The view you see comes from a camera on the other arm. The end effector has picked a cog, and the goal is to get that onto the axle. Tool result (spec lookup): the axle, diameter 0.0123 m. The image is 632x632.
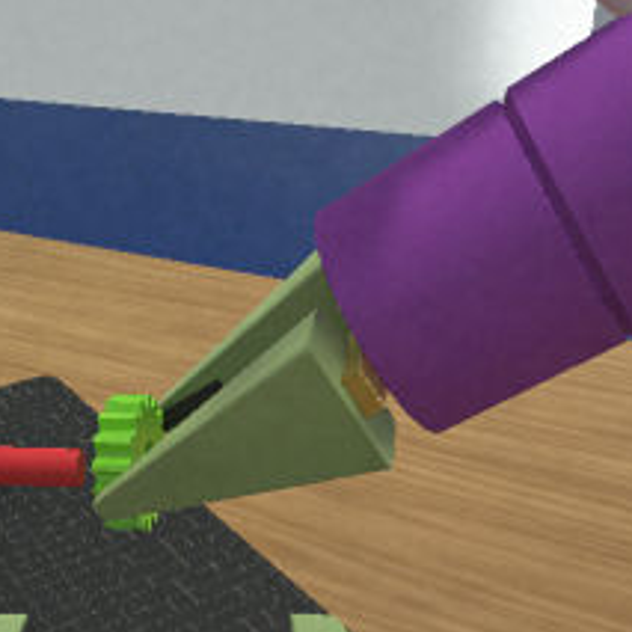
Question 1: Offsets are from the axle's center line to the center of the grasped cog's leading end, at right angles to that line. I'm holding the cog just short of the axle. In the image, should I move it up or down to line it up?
down
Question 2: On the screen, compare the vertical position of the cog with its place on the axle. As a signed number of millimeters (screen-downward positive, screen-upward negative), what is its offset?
-2.4 mm
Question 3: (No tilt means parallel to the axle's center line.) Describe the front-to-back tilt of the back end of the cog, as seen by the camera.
Leaning toward the camera
